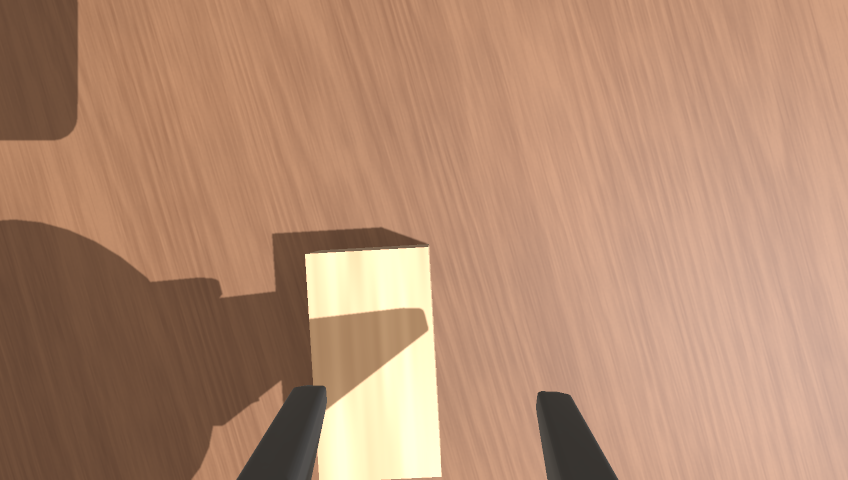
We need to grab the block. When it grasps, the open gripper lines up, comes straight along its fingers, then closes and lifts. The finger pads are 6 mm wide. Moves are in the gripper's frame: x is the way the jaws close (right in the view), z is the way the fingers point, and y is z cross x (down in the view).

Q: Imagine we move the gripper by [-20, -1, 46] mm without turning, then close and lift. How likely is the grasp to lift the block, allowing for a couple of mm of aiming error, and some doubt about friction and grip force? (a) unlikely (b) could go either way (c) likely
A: b

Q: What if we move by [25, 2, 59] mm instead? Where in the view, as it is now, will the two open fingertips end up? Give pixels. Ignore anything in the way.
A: [456, 258] and [598, 261]

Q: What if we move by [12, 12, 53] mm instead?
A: [407, 296] and [550, 300]

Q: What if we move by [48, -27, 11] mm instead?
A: [591, 242] and [809, 247]

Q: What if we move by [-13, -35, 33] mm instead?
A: [282, 157] and [468, 161]

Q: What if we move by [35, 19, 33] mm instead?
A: [492, 368] and [649, 372]

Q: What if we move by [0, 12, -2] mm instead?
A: [328, 448] and [532, 453]

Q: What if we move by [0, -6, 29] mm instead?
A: [346, 285] and [520, 289]

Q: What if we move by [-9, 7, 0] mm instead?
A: [281, 420] and [485, 426]
